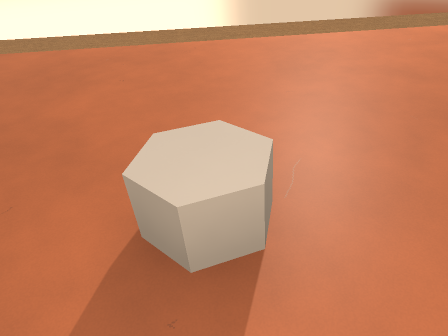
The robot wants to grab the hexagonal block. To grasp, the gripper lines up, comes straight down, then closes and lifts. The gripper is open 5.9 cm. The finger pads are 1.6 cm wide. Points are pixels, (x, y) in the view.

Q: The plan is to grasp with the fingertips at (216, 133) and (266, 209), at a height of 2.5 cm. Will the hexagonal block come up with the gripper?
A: Yes
